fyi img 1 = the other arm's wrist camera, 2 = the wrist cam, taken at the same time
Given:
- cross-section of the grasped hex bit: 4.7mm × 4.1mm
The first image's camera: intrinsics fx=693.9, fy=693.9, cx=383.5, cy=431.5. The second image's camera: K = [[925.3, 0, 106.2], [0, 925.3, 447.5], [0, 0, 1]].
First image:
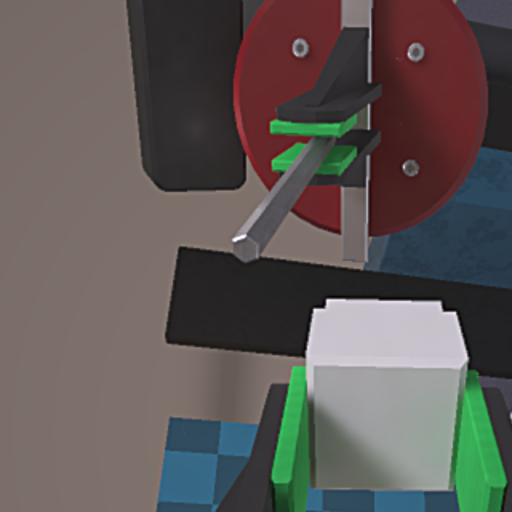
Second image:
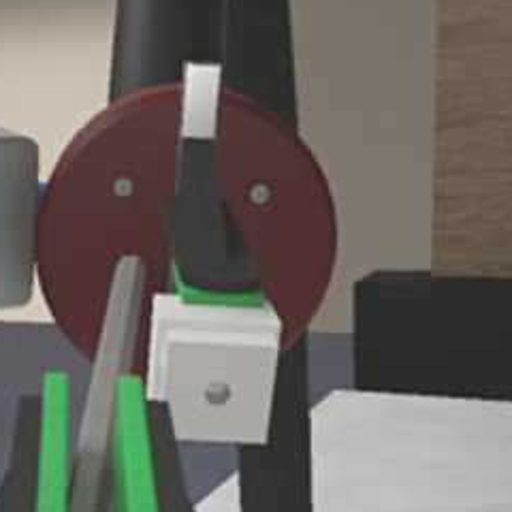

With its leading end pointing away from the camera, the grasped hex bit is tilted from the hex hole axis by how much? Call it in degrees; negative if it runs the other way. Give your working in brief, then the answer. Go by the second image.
Leading end at (131, 267)
50 mm back along its center line: (101, 428)
If it were straight, that would be at (137, 378)
The difference has a component of 44.8 px away from the camera
At about 8.18 px/mm, that's 44.8 / 8.18 = 5.5 mm
Its tail end leans asin(5.5 / 50) = 6° that way, so its leading end points towards the camera
So: -6

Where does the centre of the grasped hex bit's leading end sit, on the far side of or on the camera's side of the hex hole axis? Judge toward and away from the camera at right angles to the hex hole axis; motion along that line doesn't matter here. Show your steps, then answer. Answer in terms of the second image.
The second image: leading end at (131, 267), hex hole at (217, 393)
The first image: leading end at (244, 249), hex hole at (381, 353)
Let g be the gap along the axis, d the offset away from the second image's camera, and s the offset to the right in the second image
s ≈ -10.3 mm
In the second image it looks -23.2 mm out along the axis: 0.38 g + 0.92 d + 0.08 s = -23.2
In the first image it looks 16.8 mm out along the axis: 0.44 g - 0.28 d - 0.85 s = 16.8
Solving: g = 2.2 mm, d = -25.2 mm
So: Camera's side

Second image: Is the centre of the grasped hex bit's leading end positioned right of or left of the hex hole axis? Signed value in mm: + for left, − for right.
10.3

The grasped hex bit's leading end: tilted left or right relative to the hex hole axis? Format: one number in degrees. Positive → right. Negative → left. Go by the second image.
6

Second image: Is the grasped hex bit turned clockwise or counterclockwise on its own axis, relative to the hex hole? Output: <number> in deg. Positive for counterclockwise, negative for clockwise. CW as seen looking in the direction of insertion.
6

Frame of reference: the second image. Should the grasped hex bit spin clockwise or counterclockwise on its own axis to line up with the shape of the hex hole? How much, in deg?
6° clockwise

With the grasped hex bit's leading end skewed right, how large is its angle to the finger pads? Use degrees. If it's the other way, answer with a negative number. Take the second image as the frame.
7
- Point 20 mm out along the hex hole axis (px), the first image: (380, 307)
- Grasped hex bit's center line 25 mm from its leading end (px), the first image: (282, 197)
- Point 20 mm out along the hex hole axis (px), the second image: (230, 441)
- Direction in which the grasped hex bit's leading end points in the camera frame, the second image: [0.09, -0.54, 0.84]
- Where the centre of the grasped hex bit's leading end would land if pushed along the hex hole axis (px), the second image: (131, 264)
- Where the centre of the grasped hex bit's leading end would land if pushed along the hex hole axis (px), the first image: (242, 253)

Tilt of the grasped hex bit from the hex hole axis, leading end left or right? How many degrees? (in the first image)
7° left

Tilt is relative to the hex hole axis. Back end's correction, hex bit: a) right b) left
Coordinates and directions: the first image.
b
